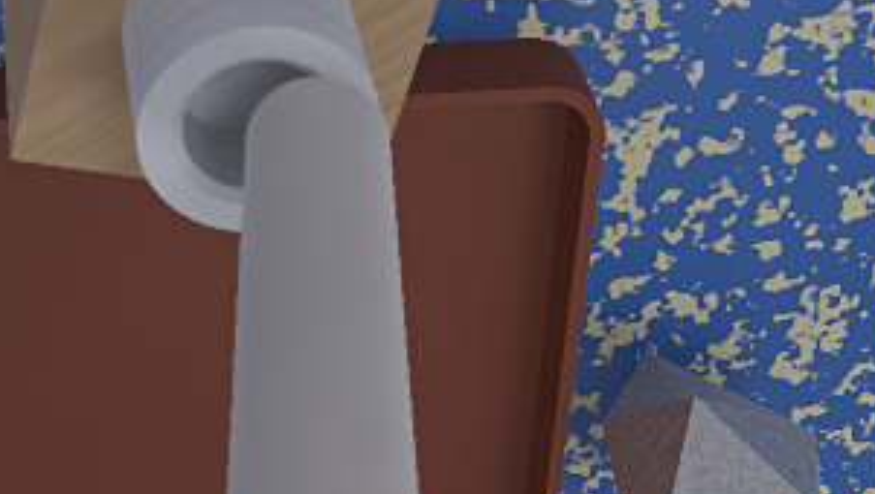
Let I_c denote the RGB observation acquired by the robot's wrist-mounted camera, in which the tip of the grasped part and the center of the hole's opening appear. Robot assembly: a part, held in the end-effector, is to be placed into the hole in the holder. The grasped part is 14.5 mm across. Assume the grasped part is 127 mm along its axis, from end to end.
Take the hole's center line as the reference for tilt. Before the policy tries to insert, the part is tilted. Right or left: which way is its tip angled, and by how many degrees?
Right, 6.1 degrees

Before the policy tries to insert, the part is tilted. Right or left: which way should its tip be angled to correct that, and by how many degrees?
Left, 6.1 degrees

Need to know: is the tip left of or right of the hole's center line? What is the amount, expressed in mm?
Right, 6 mm

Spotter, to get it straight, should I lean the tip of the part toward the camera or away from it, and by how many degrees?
Toward the camera, 9.6°

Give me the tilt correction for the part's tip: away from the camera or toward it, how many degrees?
Toward the camera, 9.6°

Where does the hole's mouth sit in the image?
[259, 132]

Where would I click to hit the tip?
[317, 142]

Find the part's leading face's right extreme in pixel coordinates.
[388, 129]

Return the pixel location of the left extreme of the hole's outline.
[184, 150]

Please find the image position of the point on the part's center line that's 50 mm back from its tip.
[321, 415]

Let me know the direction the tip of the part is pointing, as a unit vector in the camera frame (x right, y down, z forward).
[-0.01, -0.51, 0.86]

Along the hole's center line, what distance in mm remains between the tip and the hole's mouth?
3 mm

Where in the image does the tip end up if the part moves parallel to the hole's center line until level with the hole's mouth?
[313, 125]

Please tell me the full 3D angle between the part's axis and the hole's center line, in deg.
11.4 degrees
